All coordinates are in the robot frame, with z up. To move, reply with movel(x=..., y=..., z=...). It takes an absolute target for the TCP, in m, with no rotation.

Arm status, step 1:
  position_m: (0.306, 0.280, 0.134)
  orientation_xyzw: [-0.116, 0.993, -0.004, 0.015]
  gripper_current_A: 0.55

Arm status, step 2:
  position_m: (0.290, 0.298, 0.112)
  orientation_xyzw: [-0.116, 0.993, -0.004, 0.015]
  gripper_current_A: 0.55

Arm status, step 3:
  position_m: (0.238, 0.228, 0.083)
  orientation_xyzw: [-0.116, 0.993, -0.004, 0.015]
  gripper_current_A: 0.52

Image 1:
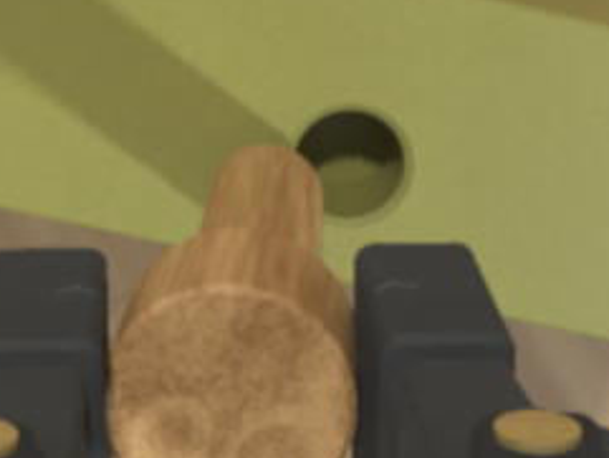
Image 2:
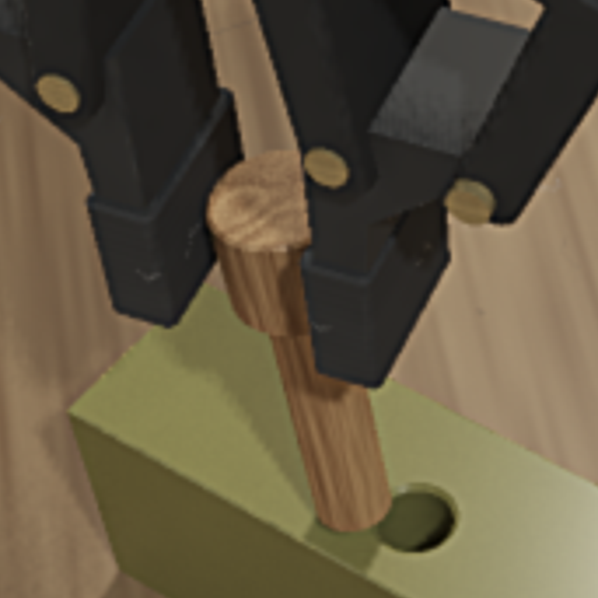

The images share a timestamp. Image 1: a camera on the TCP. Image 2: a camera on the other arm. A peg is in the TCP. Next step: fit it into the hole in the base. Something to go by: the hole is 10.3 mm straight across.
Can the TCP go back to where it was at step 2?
movel(x=0.290, y=0.298, z=0.112)
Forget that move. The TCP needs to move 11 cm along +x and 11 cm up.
movel(x=0.348, y=0.228, z=0.193)
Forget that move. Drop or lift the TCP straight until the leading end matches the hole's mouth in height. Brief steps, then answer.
Now at (0.238, 0.228, 0.083)
Move by (0.000, 0.000, -0.003)
x: 0.238 + 0.000 = 0.238
y: 0.228 + 0.000 = 0.228
z: 0.083 - 0.003 = 0.080
Final answer: movel(x=0.238, y=0.228, z=0.080)
